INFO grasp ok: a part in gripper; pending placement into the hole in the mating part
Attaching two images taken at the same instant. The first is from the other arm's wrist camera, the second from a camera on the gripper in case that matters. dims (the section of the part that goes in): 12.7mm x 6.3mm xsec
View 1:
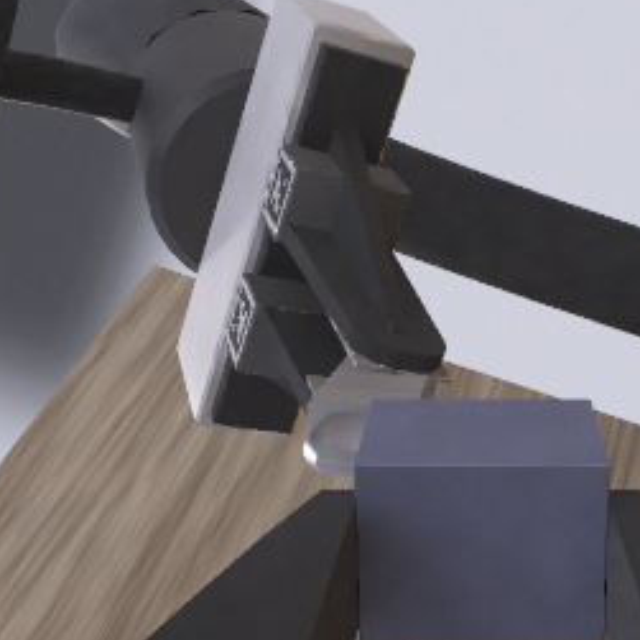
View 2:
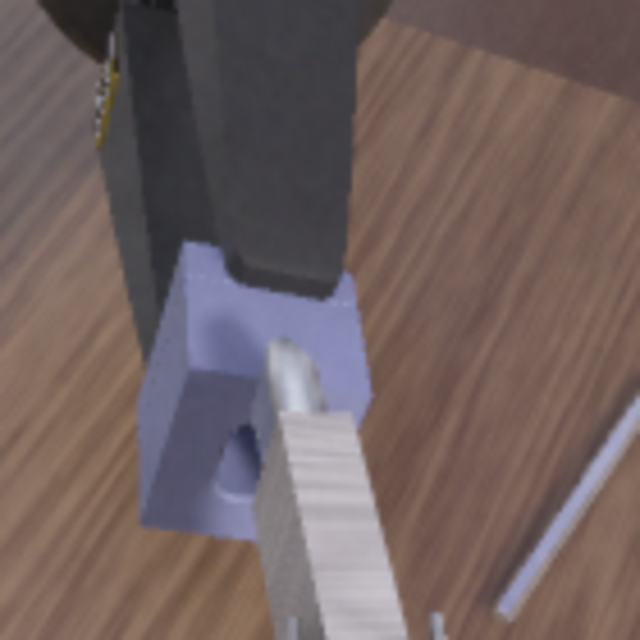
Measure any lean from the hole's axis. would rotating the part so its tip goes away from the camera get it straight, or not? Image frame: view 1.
yes
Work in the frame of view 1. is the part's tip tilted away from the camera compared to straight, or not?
no
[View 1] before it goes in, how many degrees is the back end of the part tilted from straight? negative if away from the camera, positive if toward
-5°
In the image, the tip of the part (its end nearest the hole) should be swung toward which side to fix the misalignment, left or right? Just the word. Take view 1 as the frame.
right
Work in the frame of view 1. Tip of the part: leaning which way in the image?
Left
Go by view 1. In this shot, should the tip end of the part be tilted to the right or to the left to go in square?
It should be tilted to the right.
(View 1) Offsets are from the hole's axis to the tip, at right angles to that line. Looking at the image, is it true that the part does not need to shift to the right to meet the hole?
No
